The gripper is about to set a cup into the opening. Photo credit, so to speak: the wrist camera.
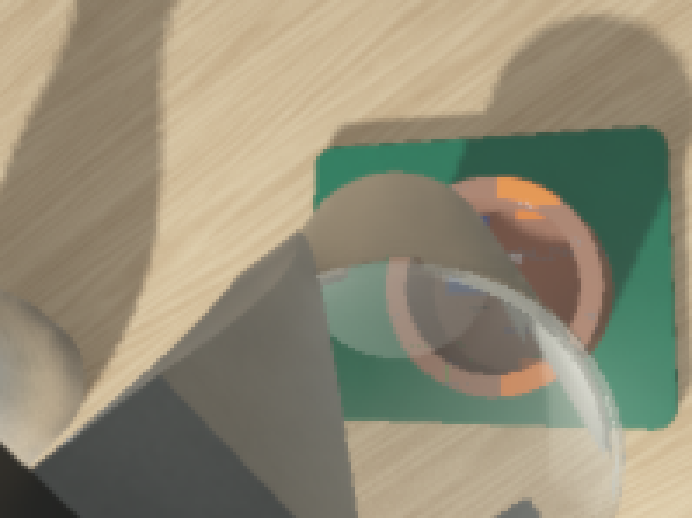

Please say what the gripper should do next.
Tilt the cup's back end 16.5 degrees left and 24.9 degrees up in the image, pivoting on its leading end. Move the cup 4.8 mm right. Then guide it straight in.
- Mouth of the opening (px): [490, 285]
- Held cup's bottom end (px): [395, 269]
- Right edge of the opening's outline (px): [580, 284]
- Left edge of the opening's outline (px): [405, 286]
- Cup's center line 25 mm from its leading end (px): [395, 315]
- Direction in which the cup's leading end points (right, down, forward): [0.00, -0.31, 0.95]
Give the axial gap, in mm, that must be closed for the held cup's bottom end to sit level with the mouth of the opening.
Unclear when looking along the axis: probably 68 to 97 mm. A side view would help.
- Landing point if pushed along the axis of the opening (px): [474, 284]
